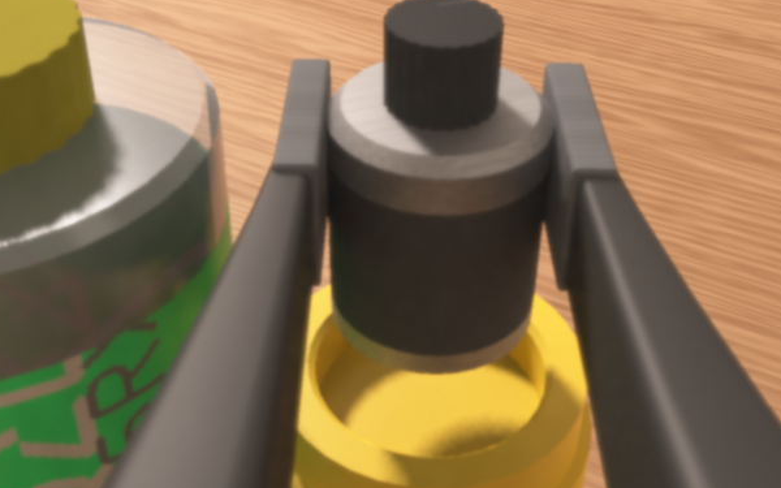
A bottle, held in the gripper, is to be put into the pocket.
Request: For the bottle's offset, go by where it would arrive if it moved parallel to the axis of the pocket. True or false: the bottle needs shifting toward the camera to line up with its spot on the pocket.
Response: True
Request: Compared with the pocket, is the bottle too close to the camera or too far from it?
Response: Too far
